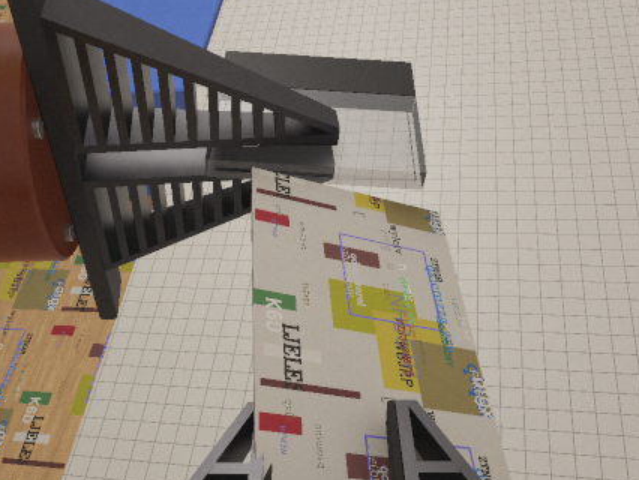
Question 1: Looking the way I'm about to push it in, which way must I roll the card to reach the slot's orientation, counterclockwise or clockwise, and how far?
Counterclockwise, 17°.
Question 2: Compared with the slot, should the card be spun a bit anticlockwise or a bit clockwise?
anticlockwise
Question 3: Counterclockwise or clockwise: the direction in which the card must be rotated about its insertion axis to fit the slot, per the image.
counterclockwise
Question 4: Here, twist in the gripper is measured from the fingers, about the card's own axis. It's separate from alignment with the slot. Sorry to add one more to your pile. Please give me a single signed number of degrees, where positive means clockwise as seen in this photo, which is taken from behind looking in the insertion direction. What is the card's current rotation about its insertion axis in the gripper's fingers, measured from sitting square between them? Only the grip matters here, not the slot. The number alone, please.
22
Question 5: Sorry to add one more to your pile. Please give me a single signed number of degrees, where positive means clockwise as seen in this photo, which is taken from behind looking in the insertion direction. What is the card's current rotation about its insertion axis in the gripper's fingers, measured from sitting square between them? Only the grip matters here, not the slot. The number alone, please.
22
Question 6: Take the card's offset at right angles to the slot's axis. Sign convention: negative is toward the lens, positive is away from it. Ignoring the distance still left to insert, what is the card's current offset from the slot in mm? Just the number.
1.6
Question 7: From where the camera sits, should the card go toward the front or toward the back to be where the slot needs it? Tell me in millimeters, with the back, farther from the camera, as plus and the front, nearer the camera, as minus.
-1.6 mm
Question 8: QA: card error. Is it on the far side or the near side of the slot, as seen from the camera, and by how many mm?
Far side, 1.6 mm
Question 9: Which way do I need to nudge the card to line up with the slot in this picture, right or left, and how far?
Left, 9.0 mm
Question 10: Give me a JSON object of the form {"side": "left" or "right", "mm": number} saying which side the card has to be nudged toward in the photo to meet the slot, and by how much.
{"side": "left", "mm": 9.0}
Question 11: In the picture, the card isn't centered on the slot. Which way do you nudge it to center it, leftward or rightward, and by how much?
Leftward, 9.0 mm
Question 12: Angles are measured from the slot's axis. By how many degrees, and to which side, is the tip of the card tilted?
5° to the left
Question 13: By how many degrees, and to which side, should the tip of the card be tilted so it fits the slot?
5° to the right
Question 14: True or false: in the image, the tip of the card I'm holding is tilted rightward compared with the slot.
False
